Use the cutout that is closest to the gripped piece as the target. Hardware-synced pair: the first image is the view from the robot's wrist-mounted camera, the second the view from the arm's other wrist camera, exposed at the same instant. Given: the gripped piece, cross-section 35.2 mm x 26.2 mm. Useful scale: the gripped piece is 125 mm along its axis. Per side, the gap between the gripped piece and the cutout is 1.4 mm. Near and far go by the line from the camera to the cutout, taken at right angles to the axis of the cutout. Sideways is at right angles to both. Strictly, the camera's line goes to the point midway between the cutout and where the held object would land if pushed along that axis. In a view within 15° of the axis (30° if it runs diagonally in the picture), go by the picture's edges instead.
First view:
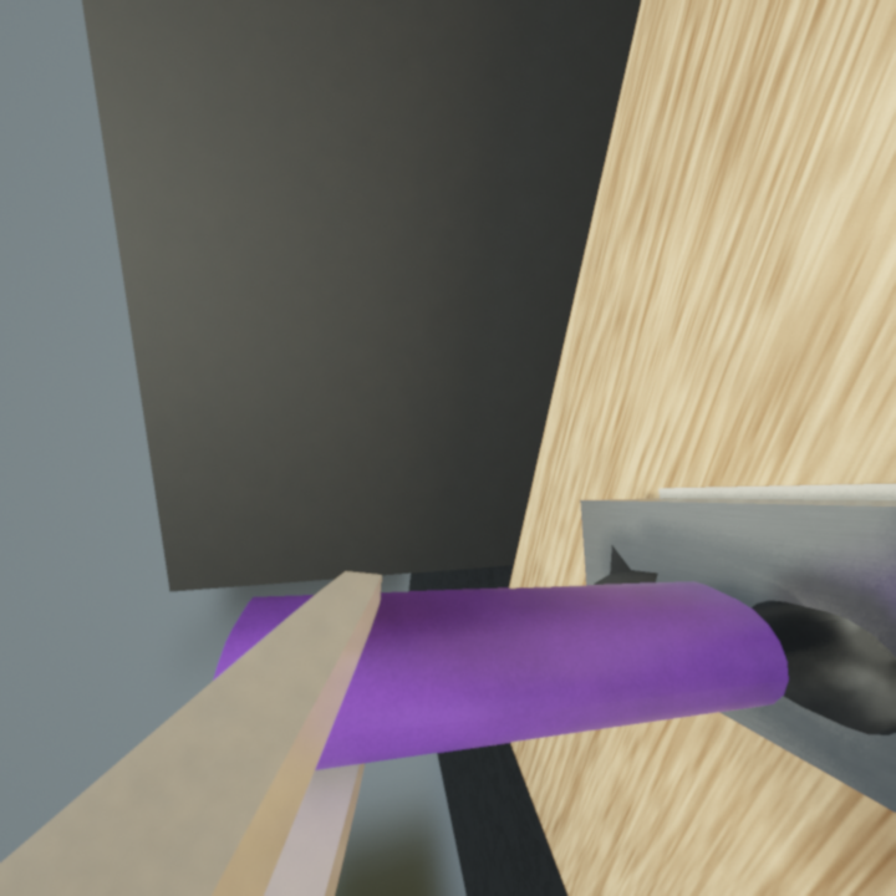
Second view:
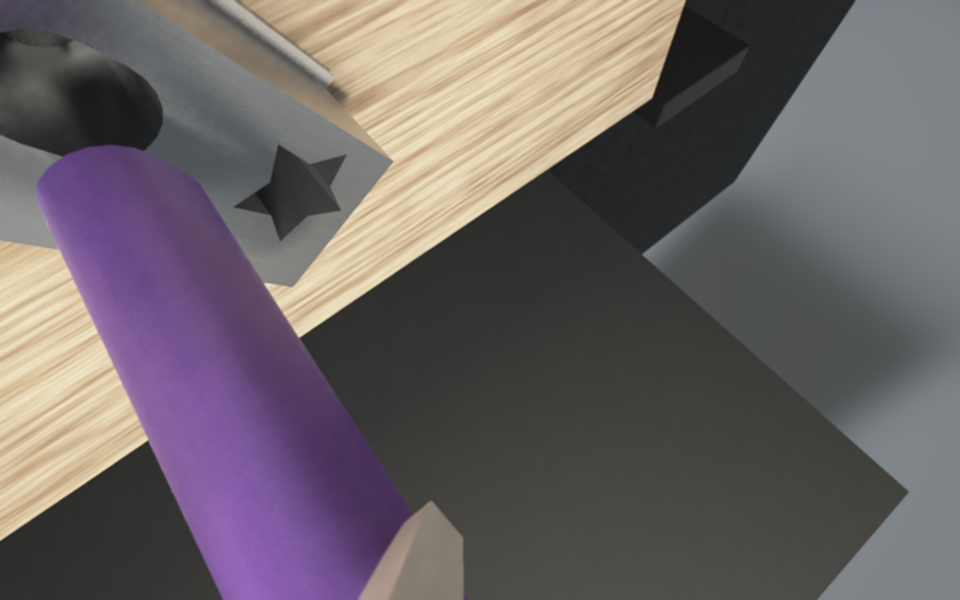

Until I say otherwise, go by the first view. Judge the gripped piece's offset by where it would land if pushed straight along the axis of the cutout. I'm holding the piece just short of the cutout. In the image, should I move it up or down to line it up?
down
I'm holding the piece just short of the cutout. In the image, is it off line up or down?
up
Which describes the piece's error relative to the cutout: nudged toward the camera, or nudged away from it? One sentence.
It's nudged away from the camera.
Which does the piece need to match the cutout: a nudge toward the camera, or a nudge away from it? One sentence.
It needs a nudge toward the camera.
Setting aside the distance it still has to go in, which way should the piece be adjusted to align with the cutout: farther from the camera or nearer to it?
Nearer
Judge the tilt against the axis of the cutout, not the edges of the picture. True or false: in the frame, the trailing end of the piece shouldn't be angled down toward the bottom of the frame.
False
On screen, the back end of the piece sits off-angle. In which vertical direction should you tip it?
Down
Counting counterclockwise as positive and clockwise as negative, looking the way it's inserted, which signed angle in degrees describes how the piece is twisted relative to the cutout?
-11°
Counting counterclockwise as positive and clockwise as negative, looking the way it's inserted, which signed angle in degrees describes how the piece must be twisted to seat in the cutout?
11°
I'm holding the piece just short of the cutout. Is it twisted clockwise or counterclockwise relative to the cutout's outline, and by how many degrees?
Clockwise, 11 degrees.
